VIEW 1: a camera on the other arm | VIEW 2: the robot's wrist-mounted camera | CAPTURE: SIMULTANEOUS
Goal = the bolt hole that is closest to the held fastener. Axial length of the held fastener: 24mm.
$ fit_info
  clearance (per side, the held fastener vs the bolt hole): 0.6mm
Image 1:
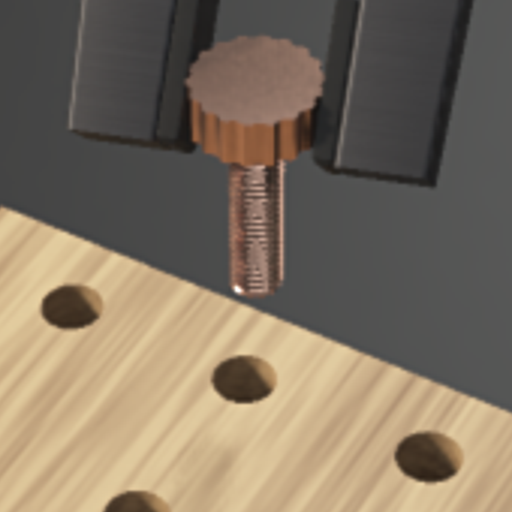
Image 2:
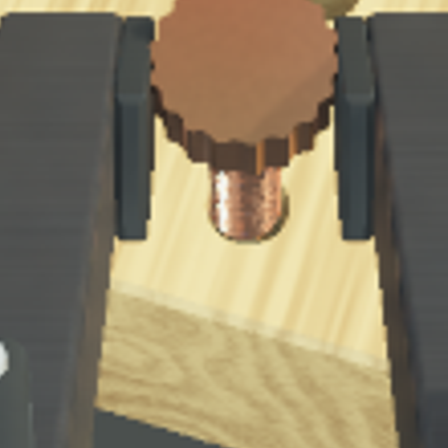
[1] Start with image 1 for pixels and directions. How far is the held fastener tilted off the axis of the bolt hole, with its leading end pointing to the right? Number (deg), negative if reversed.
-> 0
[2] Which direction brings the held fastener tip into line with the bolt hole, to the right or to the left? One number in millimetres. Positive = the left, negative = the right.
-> 1
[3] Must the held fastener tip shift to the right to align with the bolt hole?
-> No
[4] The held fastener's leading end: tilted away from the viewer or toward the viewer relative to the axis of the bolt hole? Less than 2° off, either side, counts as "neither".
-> neither
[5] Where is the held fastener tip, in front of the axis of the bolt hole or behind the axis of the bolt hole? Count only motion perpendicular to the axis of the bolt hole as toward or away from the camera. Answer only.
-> Behind
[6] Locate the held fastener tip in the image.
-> (255, 279)
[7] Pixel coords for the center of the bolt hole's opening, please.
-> (244, 379)
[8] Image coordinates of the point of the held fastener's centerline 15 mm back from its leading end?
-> (255, 159)
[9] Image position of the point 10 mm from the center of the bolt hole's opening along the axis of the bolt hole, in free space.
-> (243, 304)
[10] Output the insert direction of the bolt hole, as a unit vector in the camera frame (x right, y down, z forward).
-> [0.07, 0.71, 0.70]
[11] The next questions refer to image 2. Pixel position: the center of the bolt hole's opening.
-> (248, 206)
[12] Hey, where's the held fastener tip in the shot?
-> (245, 209)
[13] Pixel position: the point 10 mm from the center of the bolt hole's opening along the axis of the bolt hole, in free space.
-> (248, 149)
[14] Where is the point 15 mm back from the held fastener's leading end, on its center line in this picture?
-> (244, 119)
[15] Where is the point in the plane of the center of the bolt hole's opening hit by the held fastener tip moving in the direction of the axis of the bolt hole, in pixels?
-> (245, 259)
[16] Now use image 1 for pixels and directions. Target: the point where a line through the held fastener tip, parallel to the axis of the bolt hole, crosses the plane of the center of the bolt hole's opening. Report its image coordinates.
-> (256, 347)
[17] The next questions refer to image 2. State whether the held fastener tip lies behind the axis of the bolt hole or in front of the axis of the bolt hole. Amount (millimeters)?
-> In front, 4 mm
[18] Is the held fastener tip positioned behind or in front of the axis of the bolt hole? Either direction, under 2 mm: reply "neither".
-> In front
